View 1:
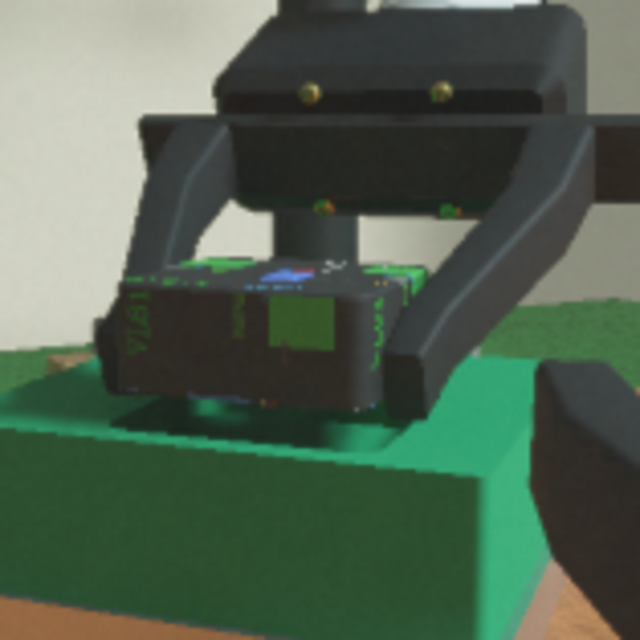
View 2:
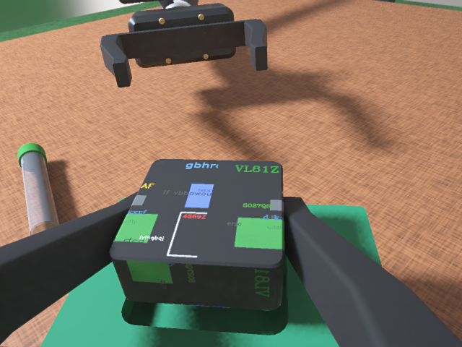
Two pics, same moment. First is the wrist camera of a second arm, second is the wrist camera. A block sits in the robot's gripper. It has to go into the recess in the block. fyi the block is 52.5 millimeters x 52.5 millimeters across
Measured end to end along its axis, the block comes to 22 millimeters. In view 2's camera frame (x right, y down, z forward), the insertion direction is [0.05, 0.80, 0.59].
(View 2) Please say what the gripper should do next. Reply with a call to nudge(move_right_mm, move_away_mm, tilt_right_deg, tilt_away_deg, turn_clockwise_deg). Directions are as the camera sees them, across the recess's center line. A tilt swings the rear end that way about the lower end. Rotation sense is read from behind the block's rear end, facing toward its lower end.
nudge(-0.3, -1.2, 0, 0, 0)

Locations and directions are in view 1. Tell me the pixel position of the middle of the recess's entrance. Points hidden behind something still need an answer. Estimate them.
[280, 410]

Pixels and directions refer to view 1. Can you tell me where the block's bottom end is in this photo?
[279, 377]

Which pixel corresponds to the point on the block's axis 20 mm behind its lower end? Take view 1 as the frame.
[279, 282]

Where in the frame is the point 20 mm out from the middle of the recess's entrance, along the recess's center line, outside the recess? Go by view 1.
[281, 316]

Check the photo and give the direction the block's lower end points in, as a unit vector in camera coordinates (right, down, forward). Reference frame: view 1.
[0.00, 0.99, 0.12]

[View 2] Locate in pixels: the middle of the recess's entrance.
[212, 260]

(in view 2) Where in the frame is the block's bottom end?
[211, 245]

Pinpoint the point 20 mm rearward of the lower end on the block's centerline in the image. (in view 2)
[207, 206]

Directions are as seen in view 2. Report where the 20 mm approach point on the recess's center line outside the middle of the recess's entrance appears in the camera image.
[208, 223]

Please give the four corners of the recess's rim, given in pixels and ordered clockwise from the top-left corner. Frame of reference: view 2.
[160, 208], [285, 213], [288, 336], [115, 323]

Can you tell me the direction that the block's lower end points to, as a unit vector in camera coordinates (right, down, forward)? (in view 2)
[0.05, 0.80, 0.59]

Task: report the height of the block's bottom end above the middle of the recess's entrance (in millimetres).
7.2 mm

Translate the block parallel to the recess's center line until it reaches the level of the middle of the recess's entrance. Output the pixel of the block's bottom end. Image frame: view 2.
[213, 258]

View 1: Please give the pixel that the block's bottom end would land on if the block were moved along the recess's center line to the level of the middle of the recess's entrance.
[278, 411]
